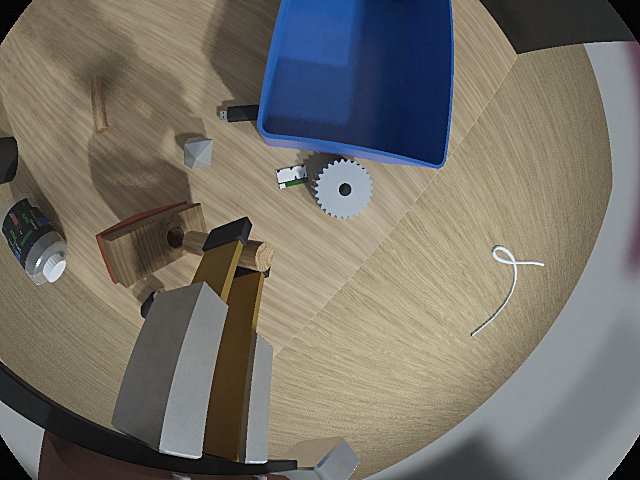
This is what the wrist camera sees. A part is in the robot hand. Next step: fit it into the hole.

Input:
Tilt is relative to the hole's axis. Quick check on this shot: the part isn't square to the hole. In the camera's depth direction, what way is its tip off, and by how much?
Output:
Toward the camera, 3°
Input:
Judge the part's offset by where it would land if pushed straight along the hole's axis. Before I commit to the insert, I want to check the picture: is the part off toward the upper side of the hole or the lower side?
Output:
It's off toward the lower side in the picture.
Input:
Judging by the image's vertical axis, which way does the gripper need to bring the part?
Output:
Up
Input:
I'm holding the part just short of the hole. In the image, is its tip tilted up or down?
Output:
Up
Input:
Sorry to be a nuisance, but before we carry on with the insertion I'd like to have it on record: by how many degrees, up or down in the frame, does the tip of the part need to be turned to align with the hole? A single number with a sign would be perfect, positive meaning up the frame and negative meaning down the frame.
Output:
-3°
